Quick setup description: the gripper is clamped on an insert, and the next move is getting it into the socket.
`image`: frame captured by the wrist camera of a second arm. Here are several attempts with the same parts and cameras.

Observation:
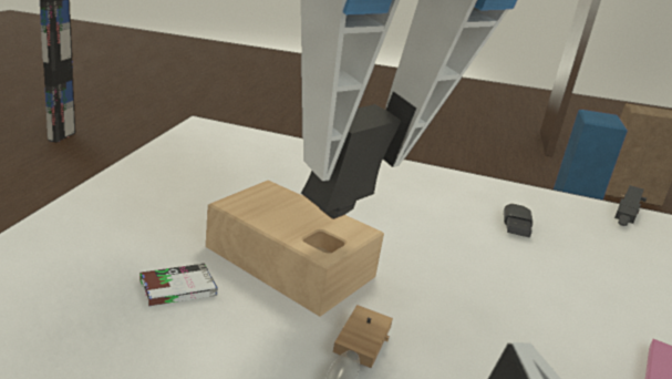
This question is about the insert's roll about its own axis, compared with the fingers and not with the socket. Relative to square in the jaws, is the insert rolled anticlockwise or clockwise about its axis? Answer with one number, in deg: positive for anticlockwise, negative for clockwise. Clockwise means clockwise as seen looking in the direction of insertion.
+10
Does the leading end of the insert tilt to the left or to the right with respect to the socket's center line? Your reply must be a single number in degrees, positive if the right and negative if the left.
-8
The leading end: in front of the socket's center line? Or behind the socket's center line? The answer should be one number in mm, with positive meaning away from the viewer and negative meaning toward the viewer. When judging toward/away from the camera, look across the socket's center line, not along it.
-1
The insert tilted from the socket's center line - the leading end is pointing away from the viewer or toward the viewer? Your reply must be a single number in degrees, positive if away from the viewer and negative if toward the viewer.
+6
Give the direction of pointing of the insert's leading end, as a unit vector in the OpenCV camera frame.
[-0.17, 0.85, 0.50]

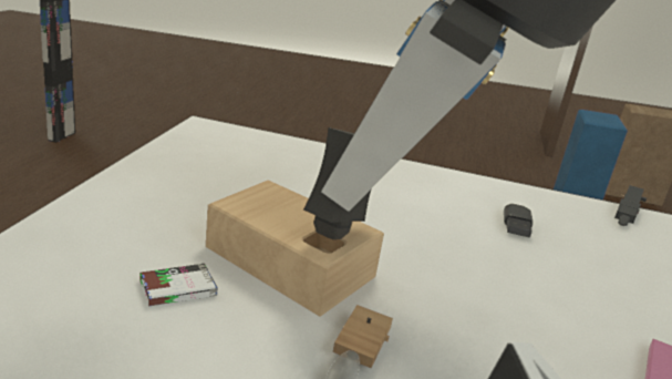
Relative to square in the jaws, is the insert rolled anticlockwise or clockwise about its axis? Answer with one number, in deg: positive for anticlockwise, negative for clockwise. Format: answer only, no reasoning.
-17
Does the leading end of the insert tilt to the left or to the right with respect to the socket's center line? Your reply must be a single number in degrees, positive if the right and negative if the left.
-9
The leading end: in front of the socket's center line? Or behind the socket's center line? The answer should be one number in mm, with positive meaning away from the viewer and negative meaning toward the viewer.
-1
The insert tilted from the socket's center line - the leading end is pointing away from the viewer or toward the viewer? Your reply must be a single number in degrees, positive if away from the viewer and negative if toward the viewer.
-18
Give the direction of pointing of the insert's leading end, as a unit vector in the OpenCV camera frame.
[-0.27, 0.95, 0.12]

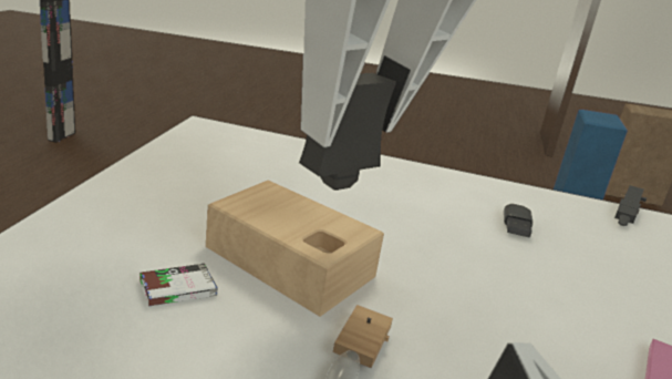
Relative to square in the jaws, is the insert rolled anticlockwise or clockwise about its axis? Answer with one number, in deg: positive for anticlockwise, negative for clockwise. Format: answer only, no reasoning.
-10
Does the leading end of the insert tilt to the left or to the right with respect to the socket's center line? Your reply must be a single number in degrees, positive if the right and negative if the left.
0
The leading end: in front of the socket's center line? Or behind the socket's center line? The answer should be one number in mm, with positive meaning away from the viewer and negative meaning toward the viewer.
-1
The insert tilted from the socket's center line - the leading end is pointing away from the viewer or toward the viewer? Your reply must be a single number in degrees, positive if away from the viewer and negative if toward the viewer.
-1
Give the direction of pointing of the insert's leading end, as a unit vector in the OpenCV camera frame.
[-0.06, 0.93, 0.37]

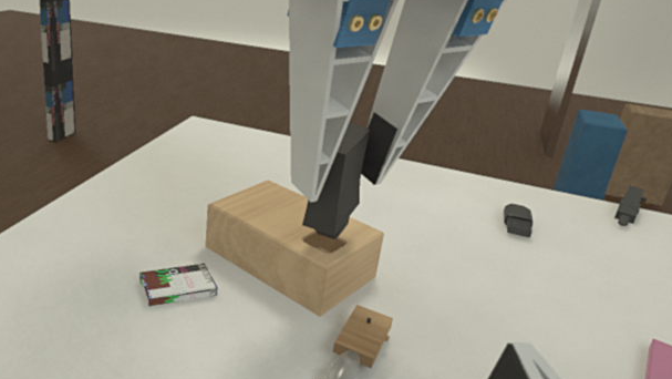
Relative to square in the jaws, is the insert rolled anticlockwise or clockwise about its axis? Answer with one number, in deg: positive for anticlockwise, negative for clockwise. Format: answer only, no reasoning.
+27
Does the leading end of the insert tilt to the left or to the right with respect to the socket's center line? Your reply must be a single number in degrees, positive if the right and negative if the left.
+1
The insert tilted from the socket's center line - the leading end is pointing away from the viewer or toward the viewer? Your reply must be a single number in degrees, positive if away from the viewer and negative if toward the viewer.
+3
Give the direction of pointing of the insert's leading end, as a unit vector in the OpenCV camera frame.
[-0.03, 0.91, 0.42]

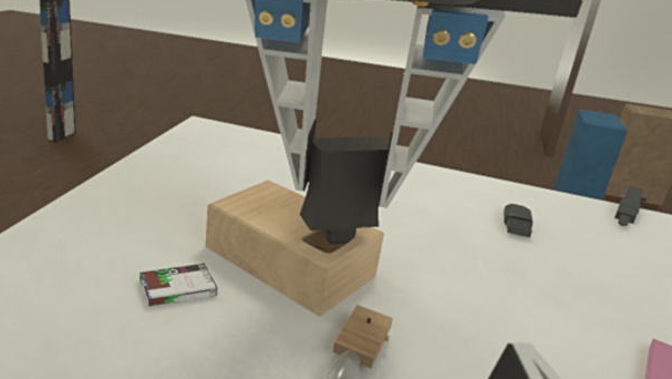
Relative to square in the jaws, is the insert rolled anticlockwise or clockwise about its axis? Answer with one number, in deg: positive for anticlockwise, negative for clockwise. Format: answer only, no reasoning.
+31
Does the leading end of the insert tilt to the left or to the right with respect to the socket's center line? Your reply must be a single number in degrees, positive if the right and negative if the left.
0
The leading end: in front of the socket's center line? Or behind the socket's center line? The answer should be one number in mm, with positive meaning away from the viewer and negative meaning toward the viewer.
+3
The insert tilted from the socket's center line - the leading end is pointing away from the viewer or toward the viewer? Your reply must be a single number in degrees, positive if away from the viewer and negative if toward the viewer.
0
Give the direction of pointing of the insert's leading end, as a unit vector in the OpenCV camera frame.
[-0.05, 0.92, 0.39]

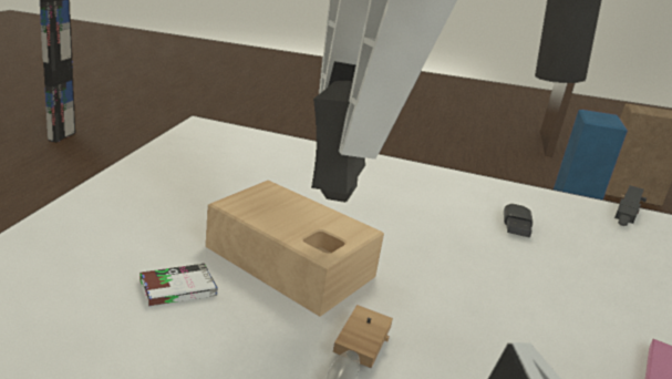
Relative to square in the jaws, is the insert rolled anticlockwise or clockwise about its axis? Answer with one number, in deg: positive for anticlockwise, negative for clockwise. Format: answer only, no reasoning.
-32
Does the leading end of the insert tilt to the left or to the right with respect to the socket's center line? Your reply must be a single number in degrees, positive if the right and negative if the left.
+6
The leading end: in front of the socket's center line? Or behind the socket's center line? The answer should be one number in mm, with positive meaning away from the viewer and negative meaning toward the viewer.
-5
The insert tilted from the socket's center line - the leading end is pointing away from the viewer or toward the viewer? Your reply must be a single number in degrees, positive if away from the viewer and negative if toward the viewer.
-1
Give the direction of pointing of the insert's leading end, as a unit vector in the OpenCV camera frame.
[0.03, 0.94, 0.35]

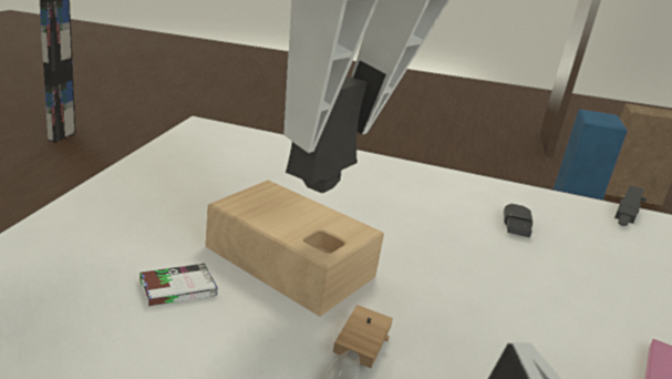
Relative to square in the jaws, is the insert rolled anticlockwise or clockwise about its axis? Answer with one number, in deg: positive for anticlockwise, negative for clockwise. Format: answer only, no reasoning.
+1
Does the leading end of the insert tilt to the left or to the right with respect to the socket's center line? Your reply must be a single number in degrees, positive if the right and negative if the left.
+2
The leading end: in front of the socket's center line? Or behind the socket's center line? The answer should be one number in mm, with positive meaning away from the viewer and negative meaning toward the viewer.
+2
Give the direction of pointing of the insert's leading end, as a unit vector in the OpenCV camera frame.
[-0.02, 0.92, 0.38]
